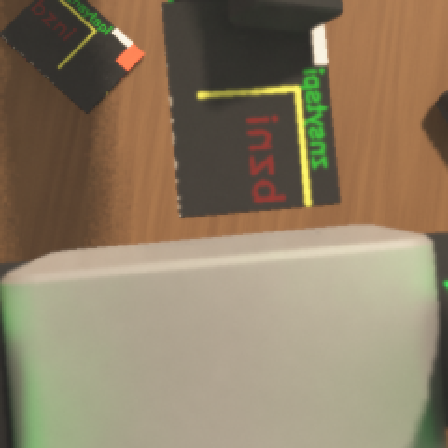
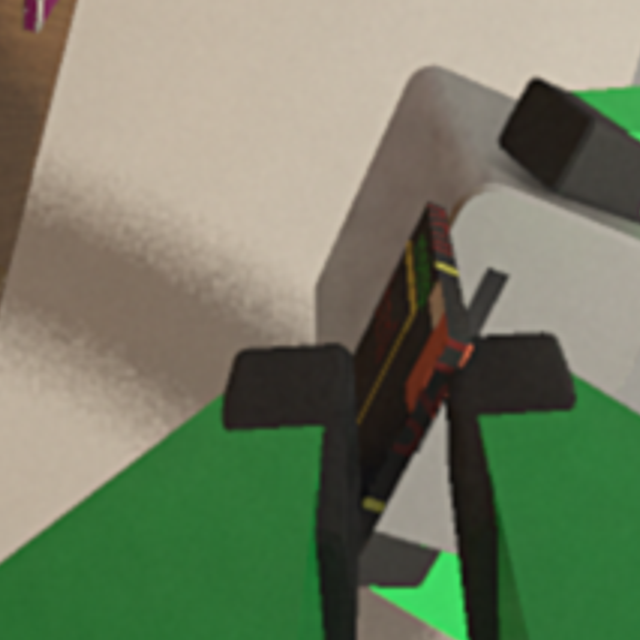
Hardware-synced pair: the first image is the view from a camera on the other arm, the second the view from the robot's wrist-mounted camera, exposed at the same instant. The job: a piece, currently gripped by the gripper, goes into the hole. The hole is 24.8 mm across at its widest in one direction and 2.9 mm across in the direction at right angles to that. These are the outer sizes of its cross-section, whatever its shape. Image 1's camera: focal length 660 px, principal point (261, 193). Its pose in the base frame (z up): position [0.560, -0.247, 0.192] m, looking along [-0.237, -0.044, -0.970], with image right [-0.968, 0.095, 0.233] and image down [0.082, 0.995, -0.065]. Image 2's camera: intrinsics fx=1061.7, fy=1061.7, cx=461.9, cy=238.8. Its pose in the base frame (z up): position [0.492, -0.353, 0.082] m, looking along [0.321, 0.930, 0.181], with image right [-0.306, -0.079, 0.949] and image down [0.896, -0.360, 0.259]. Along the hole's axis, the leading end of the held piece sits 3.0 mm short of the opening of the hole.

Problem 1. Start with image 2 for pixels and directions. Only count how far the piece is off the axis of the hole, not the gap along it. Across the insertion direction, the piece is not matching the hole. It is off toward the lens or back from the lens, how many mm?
Toward the lens, 11 mm.
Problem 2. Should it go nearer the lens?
No
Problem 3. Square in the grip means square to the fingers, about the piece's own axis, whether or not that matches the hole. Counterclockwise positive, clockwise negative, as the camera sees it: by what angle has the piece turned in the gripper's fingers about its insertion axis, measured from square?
-27°
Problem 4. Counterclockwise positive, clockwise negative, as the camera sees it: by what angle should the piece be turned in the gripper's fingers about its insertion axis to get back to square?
27°
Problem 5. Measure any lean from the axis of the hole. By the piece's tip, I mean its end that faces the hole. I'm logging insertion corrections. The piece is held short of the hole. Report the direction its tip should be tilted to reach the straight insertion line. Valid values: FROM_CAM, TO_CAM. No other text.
TO_CAM
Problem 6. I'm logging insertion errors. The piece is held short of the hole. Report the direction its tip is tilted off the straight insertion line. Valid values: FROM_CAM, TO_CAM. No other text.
FROM_CAM
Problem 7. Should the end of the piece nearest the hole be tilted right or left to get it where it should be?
left
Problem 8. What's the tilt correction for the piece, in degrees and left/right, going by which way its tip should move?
3° left
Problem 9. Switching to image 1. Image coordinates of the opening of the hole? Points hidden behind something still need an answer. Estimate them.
(228, 240)
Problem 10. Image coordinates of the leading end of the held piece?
(260, 211)
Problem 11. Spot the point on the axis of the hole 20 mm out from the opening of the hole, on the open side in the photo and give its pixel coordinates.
(215, 88)
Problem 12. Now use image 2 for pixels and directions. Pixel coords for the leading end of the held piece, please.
(388, 301)
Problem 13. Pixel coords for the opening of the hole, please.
(452, 363)
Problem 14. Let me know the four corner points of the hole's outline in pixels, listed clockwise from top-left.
(487, 266), (510, 275), (418, 454), (396, 447)
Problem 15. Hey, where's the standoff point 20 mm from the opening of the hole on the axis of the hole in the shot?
(478, 463)
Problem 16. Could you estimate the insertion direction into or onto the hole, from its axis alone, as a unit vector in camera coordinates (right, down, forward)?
[-0.14, -0.38, 0.92]
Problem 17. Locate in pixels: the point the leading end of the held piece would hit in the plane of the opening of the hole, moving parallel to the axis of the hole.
(386, 289)
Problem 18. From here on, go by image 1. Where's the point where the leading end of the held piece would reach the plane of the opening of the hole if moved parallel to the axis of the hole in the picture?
(262, 231)
